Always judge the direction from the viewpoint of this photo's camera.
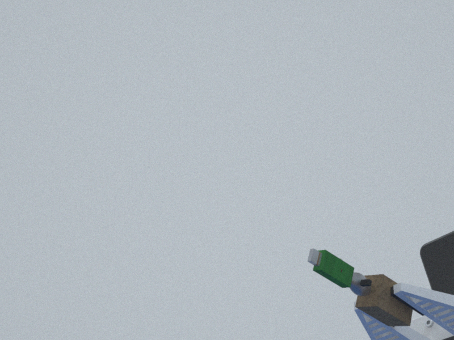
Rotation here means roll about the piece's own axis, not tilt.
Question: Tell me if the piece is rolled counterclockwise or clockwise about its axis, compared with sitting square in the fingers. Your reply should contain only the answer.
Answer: Clockwise
